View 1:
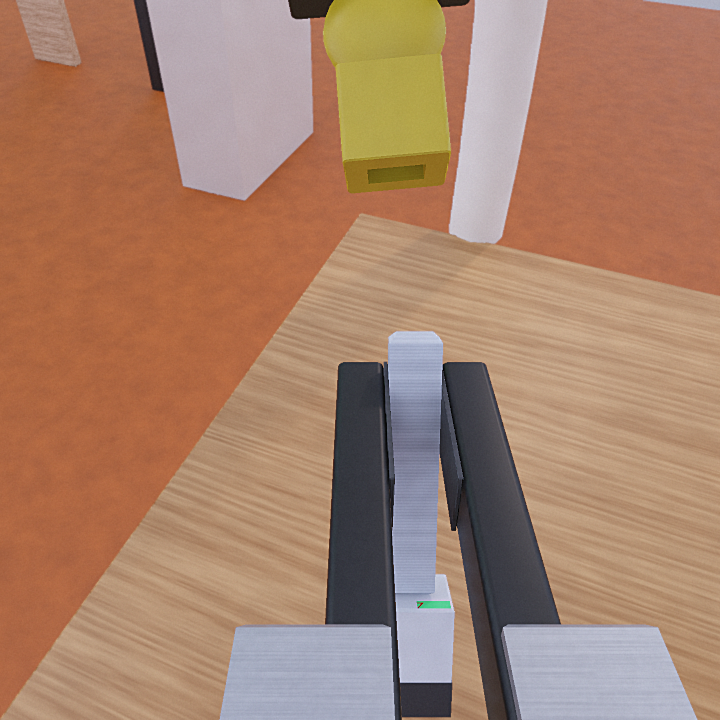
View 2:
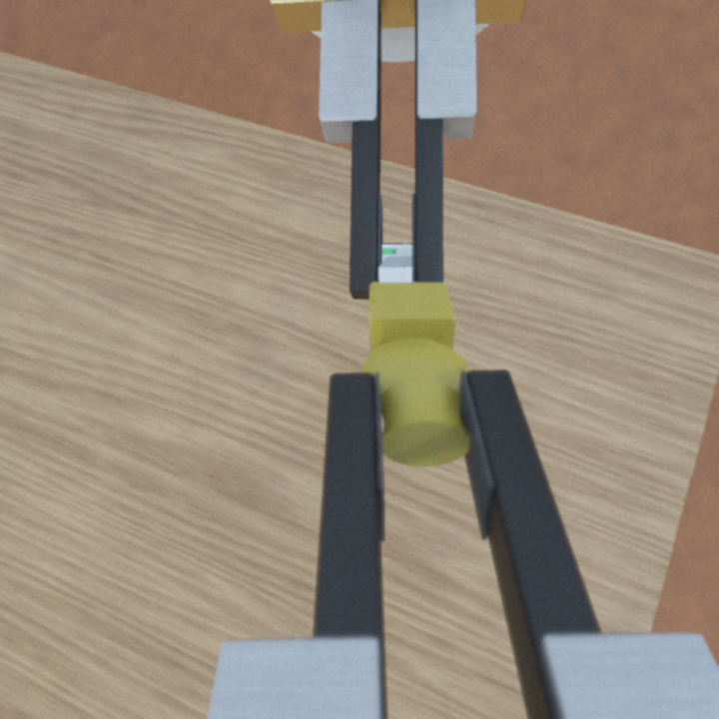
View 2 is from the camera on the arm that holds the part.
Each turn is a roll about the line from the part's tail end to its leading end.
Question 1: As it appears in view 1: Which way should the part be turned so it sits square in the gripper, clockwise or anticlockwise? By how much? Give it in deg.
Clockwise, 1.5°
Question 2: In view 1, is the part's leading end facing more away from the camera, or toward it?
Toward
